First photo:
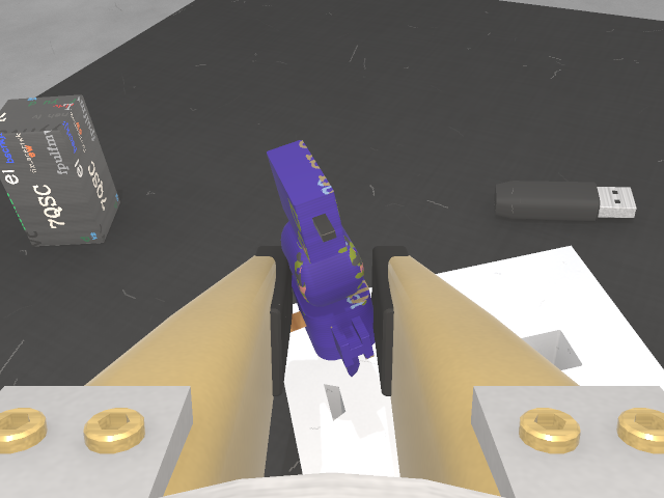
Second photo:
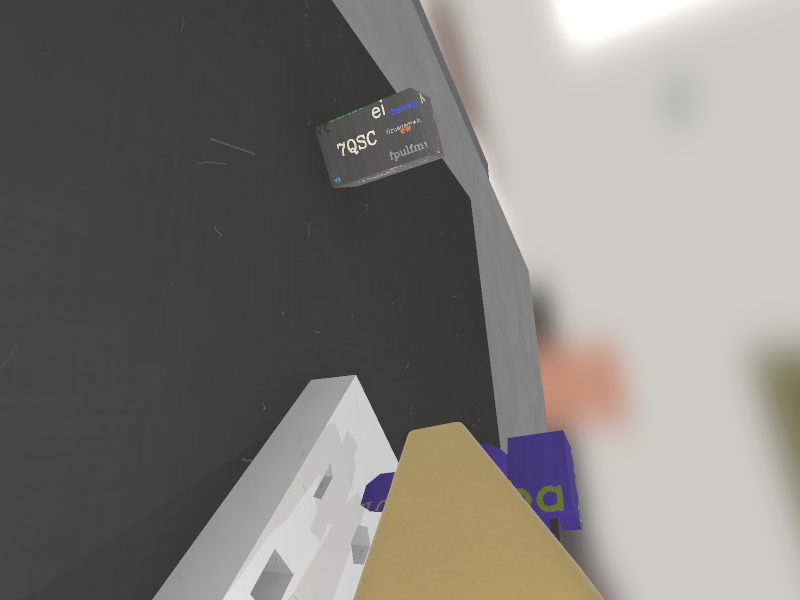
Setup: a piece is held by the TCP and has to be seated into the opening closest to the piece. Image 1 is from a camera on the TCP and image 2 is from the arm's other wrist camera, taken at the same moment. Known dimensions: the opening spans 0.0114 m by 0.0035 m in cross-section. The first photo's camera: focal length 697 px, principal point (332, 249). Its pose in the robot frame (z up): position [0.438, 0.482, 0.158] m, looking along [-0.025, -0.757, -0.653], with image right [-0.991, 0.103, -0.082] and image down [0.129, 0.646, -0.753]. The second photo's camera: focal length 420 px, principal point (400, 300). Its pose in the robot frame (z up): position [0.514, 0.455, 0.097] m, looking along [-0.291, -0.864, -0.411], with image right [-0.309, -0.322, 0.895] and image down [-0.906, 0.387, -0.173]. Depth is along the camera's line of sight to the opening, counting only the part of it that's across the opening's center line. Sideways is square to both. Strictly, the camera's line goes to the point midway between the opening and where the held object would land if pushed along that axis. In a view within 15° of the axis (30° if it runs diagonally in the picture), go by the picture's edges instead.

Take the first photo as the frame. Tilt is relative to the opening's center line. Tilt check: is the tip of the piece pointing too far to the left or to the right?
right
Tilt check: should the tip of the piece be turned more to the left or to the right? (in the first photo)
left
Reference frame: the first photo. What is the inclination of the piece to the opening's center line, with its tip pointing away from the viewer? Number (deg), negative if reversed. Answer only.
-1
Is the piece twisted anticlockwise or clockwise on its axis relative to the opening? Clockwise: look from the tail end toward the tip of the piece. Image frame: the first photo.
anticlockwise
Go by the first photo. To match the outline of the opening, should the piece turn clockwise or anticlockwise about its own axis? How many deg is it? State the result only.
6° clockwise
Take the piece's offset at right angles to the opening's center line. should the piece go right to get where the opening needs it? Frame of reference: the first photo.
no
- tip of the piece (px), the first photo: (350, 367)
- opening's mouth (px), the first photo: (335, 400)
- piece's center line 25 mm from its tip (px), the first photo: (330, 290)
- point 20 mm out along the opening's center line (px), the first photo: (328, 346)
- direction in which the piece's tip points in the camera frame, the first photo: [0.19, 0.75, 0.63]
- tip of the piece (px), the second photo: (364, 496)
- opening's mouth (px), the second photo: (324, 483)
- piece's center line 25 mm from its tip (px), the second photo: (446, 488)
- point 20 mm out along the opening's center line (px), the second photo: (386, 484)
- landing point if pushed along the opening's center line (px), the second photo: (330, 495)
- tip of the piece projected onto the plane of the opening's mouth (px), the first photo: (353, 397)
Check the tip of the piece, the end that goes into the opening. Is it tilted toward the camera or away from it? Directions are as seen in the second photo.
Away from it
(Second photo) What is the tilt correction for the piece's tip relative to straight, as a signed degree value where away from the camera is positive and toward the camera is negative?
-3°
